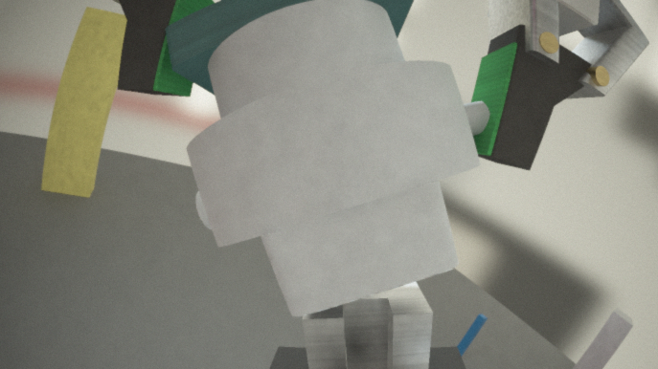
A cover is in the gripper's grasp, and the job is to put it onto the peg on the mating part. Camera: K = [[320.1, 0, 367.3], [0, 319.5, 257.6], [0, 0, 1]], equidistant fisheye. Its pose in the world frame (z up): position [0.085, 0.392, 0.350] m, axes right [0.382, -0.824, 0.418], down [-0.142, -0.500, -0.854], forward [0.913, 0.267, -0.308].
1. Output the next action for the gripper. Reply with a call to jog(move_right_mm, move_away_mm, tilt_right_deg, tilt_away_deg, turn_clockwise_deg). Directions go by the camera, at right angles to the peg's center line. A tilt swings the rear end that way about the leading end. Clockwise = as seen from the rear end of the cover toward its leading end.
jog(-1.2, 5.1, 15, -3, 1)
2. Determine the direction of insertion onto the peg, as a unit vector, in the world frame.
[0.16, -0.41, -0.90]
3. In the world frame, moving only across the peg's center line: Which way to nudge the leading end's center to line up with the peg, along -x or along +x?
+x
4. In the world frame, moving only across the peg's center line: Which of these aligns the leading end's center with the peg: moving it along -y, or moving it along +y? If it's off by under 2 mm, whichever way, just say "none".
+y
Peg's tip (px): (364, 290)
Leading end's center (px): (369, 268)
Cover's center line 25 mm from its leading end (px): (331, 150)
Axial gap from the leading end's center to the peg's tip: 7.0 mm
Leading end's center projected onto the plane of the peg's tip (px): (369, 299)
